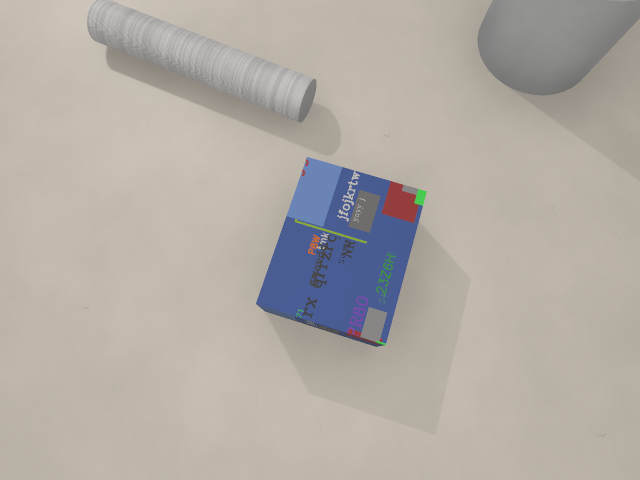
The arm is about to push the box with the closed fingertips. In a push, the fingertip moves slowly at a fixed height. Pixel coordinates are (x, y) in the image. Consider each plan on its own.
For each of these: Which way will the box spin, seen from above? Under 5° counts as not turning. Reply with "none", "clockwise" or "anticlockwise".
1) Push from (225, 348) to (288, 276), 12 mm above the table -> clockwise
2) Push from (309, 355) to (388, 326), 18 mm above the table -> anticlockwise
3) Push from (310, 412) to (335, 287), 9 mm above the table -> none
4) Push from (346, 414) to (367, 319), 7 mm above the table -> anticlockwise
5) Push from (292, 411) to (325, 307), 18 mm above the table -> none
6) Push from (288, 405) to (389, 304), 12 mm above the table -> anticlockwise
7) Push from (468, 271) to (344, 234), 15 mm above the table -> anticlockwise
